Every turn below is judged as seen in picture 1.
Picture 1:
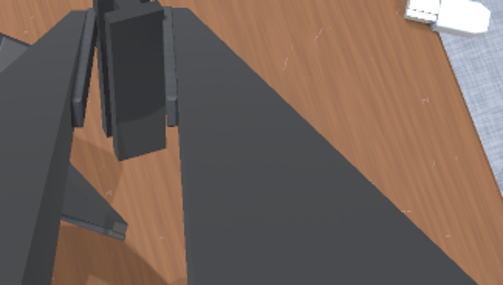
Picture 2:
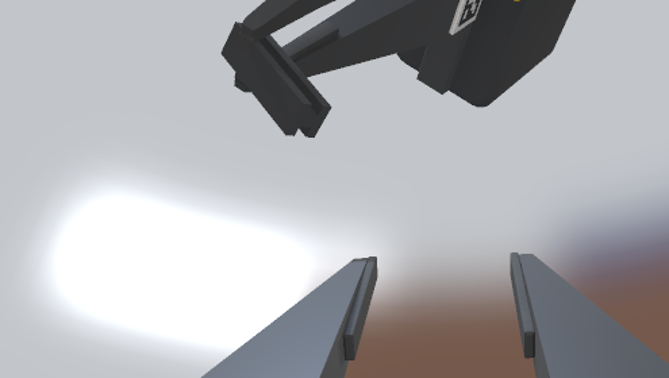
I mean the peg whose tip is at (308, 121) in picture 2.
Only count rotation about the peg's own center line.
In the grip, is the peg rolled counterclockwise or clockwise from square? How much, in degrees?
Counterclockwise, 20°
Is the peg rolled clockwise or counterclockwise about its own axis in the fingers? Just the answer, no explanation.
Counterclockwise
